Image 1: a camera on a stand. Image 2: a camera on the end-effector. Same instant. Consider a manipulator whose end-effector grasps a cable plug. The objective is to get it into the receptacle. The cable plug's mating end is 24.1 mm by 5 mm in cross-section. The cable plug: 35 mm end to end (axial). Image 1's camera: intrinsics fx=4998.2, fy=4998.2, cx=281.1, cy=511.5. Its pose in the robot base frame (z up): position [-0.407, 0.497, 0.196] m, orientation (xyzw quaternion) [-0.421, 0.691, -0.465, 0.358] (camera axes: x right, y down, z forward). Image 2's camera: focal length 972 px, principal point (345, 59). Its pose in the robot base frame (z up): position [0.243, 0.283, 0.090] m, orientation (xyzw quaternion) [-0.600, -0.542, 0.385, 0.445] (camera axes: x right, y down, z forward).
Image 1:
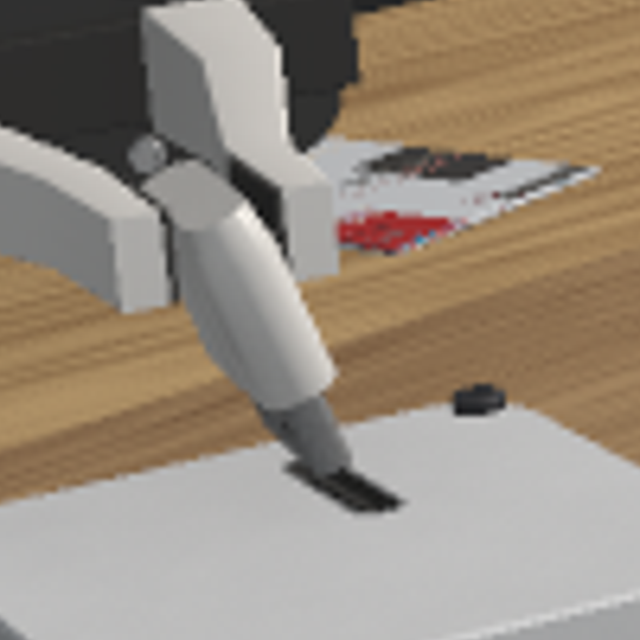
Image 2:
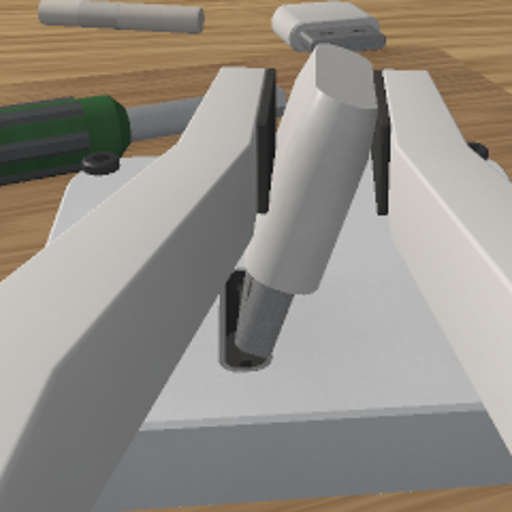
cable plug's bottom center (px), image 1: (308, 442)
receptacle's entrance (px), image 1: (342, 485)
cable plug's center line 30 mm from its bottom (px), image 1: (208, 231)
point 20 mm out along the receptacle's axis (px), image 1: (325, 326)
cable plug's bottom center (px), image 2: (258, 305)
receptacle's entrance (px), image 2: (244, 315)
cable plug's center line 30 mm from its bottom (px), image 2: (332, 108)
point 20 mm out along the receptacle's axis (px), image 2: (242, 187)
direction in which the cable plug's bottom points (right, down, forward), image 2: [-0.34, 0.91, 0.25]
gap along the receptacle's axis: 4.6 mm
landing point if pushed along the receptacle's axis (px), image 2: (258, 335)
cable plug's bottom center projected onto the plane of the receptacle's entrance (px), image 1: (312, 478)
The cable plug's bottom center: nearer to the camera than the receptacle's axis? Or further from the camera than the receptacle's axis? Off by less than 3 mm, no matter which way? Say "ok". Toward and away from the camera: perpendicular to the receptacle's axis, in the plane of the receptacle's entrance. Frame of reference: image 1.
further
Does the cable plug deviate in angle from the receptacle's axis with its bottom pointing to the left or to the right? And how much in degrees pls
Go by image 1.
right, 17 deg
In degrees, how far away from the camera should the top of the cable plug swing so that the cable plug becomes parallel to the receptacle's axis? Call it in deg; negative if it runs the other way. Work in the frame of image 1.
+7
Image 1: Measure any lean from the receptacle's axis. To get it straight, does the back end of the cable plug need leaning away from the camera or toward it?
Away from the camera
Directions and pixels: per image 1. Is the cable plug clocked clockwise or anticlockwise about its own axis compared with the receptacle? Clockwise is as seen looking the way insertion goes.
clockwise
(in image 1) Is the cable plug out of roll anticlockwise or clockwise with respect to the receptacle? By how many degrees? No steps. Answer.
clockwise, 6 deg
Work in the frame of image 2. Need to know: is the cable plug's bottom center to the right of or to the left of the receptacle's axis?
right
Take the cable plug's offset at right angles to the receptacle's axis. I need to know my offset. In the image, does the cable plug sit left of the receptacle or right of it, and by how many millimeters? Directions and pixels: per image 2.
Right of it, 1.9 mm
